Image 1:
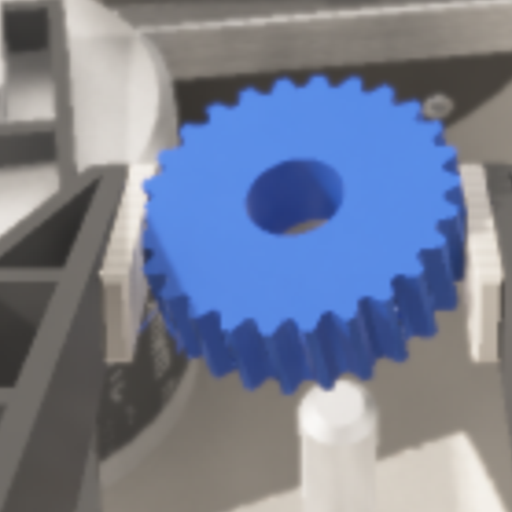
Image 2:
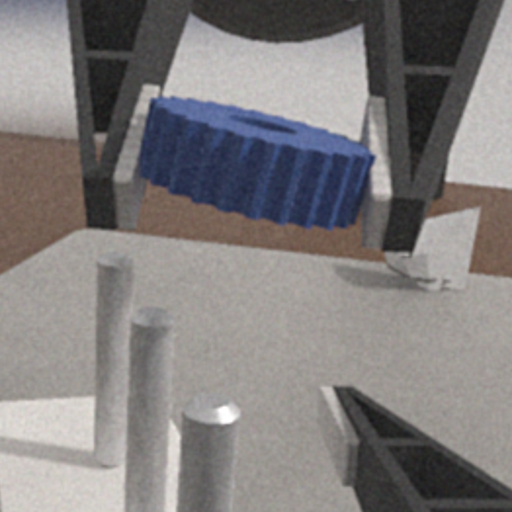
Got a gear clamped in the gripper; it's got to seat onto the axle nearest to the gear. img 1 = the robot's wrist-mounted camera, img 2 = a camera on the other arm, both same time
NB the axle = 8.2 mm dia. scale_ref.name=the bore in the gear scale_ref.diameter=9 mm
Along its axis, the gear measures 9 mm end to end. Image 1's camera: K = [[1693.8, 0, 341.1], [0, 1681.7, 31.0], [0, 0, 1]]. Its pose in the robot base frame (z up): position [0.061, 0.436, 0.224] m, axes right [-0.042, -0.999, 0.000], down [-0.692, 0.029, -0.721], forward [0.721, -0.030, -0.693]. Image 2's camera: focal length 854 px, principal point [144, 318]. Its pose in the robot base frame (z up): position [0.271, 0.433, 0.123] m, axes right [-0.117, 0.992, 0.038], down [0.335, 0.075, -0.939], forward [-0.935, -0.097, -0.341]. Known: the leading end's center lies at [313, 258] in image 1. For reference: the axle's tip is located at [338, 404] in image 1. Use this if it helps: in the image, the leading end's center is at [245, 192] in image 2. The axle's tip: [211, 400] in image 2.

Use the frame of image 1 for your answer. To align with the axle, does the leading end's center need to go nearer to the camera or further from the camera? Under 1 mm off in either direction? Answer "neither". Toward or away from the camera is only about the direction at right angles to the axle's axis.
Further

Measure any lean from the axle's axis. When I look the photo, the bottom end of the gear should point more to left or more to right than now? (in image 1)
left

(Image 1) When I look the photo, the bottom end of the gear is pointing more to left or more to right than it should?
right
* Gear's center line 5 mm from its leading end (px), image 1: [303, 224]
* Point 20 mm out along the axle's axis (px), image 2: [221, 263]
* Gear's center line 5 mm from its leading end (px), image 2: [255, 155]
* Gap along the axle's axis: 28.9 mm
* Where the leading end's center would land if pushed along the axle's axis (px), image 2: [229, 392]
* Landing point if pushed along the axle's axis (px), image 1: [316, 431]
